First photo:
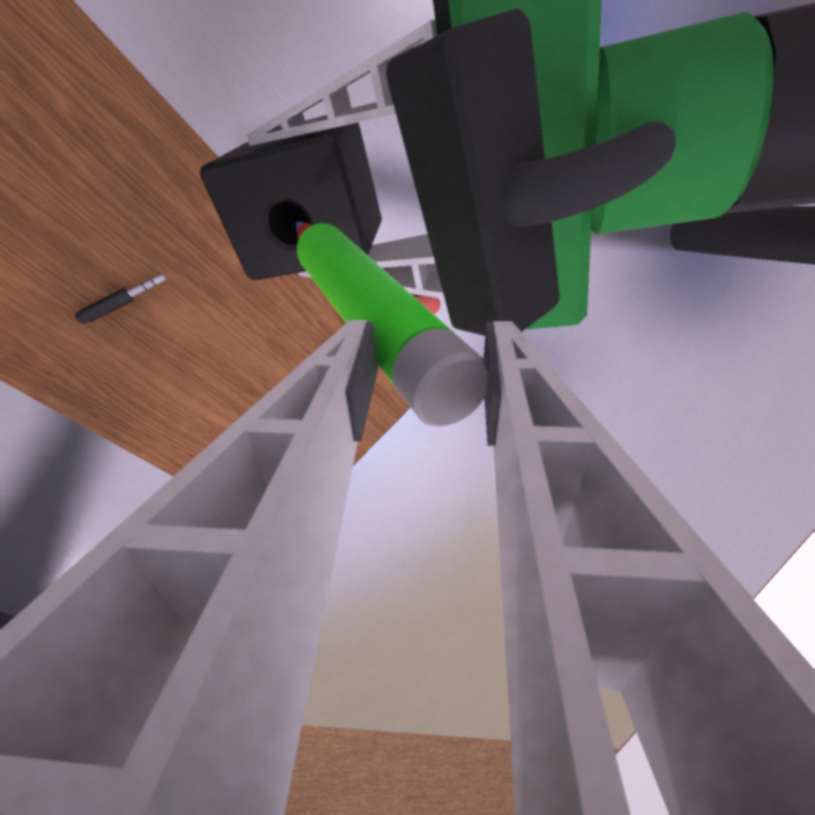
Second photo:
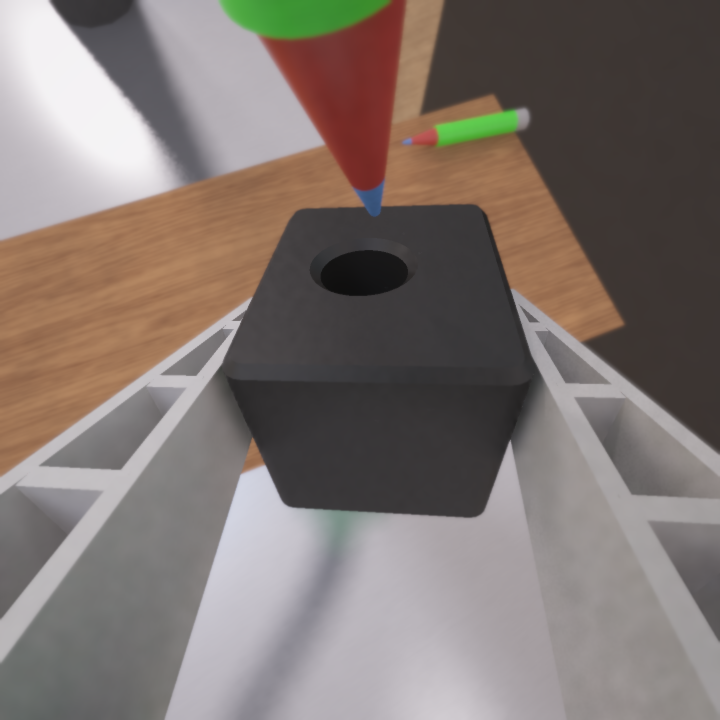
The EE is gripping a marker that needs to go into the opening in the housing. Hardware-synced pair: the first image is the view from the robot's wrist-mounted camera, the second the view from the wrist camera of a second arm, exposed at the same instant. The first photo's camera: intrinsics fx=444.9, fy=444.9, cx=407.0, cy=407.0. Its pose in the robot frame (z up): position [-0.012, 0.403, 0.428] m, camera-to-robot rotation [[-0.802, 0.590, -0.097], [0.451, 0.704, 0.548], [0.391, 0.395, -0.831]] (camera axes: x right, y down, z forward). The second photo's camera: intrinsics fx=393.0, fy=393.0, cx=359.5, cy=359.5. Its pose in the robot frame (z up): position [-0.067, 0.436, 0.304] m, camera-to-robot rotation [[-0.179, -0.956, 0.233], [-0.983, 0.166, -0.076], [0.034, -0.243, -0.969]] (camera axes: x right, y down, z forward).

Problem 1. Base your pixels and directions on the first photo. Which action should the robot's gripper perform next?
Swing the marker's back end 30.1 deg left, pivoting on its leading end. Shift the marker 9.4 mm left and 5.5 mm down in the image. Then slide it straight in.
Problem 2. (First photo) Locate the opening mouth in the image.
(287, 225)
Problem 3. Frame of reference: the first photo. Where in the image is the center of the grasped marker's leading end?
(298, 224)
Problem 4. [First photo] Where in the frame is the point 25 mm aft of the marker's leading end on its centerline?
(318, 245)
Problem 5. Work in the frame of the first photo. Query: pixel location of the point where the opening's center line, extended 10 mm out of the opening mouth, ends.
(280, 234)
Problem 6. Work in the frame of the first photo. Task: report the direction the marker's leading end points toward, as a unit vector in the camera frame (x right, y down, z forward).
[-0.42, -0.56, 0.71]
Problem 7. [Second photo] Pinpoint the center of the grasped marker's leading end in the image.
(374, 211)
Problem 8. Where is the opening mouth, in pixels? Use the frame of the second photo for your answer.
(363, 264)
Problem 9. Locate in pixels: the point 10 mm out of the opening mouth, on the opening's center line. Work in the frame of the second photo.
(360, 212)
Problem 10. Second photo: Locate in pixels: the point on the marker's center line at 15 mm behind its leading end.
(355, 124)
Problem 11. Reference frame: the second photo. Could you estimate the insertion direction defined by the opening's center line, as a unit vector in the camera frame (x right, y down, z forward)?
[0.07, 0.71, 0.70]
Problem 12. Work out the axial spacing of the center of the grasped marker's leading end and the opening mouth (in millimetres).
14.8
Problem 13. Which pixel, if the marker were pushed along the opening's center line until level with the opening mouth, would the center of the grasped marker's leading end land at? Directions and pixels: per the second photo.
(378, 296)
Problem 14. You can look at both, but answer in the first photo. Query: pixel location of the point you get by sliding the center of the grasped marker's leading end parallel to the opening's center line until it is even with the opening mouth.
(309, 211)
